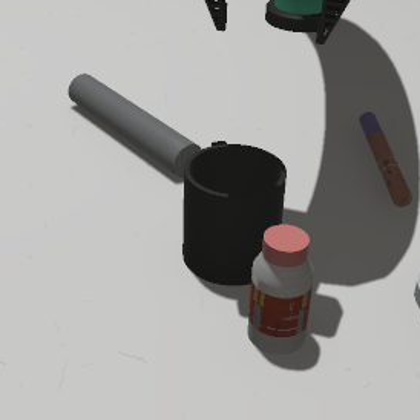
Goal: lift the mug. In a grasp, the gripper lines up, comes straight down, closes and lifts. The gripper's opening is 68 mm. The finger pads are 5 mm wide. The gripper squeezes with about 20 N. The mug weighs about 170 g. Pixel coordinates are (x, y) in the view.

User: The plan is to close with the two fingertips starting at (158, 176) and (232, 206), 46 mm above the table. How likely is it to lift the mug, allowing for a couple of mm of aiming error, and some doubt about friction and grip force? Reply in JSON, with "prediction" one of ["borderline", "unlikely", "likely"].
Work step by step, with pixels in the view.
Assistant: Way in: clear.
The fingers overlap it by 31 mm from their tips.
Width at the pads: 3 mm
Once gripped, the pads press on it head-on.
Weight: about 170 g
Center of mass: (230, 215), 31 mm horizontally from the middle of where it's gripped
The pads can hold that.
Answer: {"prediction": "likely"}
